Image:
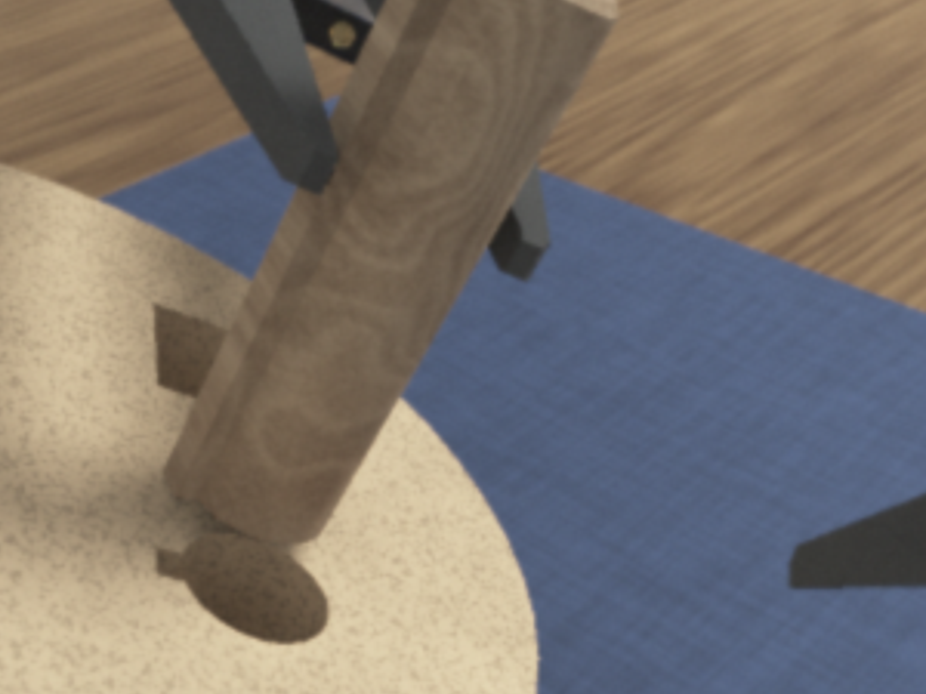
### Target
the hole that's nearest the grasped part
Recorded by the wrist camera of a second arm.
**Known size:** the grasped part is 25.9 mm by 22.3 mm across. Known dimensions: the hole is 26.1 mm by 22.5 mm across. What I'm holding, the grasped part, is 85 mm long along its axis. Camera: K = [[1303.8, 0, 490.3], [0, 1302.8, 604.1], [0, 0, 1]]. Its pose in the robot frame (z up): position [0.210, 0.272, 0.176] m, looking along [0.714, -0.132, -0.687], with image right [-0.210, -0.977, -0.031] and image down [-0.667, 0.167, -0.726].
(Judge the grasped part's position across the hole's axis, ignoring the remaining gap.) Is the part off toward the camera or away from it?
away
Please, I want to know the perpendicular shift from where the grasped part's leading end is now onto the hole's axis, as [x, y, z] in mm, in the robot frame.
[-16.9, -0.1, 0.0]
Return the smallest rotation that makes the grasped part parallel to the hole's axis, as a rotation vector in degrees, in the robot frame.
[0, 0, 0]
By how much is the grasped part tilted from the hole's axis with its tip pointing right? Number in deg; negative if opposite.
0.0
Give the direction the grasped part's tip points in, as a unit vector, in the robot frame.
[0.00, 0.53, -0.85]
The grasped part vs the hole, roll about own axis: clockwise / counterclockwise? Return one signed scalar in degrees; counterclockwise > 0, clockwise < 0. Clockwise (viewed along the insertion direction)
+17.2
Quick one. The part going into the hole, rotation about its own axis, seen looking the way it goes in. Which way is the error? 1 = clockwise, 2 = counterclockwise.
2
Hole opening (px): [257, 587]
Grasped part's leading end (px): [254, 499]
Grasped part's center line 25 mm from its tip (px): [325, 367]
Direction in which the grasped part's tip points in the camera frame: [-0.49, 0.70, 0.51]
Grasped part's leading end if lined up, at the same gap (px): [265, 572]
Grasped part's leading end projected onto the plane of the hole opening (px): [247, 513]
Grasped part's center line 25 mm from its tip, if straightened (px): [325, 367]
